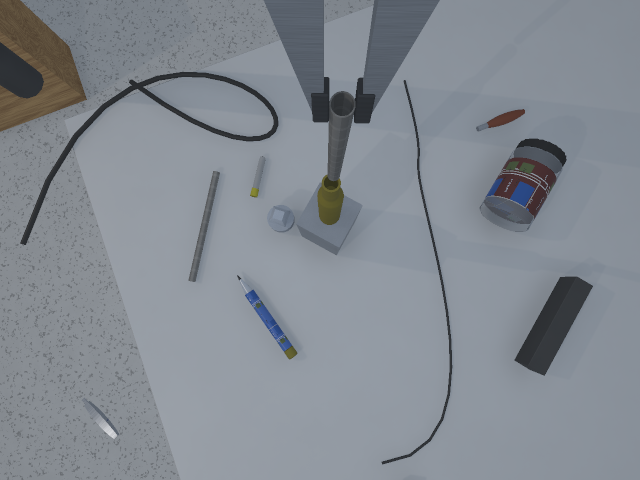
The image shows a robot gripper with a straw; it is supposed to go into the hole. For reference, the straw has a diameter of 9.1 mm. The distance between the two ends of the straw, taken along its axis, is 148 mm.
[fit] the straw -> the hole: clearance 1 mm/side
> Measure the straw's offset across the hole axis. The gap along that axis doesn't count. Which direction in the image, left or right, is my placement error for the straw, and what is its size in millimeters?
Right, 1 mm
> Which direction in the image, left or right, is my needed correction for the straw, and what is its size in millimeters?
Left, 1 mm
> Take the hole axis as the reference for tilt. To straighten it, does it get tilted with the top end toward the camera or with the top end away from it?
Top away
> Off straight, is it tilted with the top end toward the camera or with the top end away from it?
Top toward
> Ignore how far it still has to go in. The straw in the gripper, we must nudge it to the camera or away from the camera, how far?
To the camera, 4 mm.
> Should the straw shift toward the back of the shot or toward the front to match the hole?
Toward the front
